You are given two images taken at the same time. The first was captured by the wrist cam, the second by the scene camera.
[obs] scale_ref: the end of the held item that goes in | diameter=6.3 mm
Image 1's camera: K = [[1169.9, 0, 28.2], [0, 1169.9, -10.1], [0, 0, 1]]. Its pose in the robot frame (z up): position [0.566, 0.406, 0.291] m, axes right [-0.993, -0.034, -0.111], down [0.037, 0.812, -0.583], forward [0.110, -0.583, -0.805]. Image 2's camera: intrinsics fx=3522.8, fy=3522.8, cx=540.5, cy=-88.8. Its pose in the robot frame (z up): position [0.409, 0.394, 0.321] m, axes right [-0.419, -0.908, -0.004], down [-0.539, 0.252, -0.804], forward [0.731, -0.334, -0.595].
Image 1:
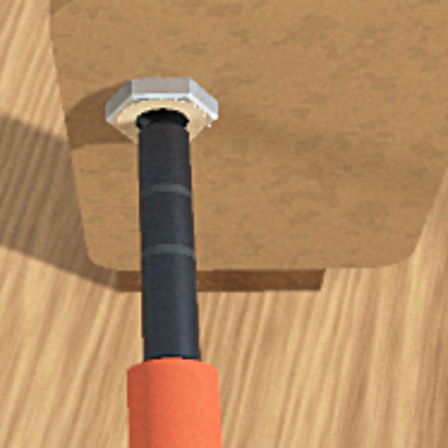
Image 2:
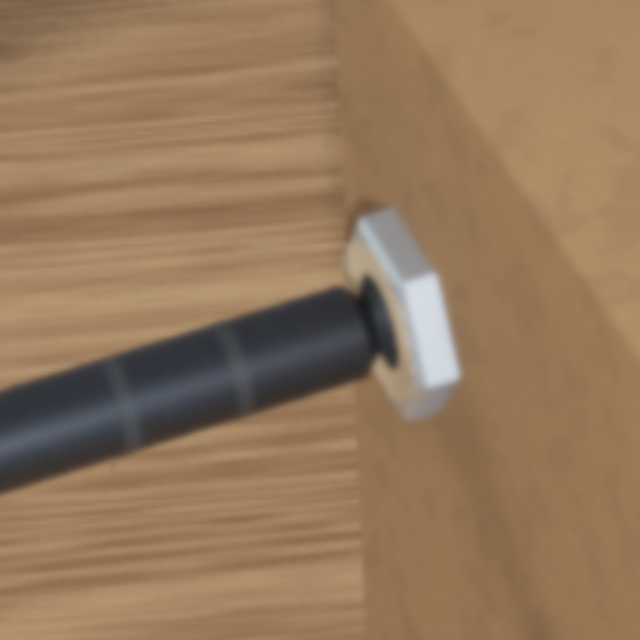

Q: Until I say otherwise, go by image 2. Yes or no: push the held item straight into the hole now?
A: Yes. It's lined up and straight, so guide it straight in.
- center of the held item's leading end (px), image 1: (163, 128)
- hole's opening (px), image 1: (161, 121)
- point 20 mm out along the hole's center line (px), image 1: (167, 275)
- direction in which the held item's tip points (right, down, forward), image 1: [0.03, -0.81, 0.58]
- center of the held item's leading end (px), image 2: (365, 327)
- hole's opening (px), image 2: (379, 321)
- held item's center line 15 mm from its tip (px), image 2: (146, 396)
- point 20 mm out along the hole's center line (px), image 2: (86, 413)
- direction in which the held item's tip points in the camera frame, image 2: [0.91, -0.25, 0.33]
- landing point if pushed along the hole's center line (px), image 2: (380, 322)
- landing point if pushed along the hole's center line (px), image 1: (162, 121)
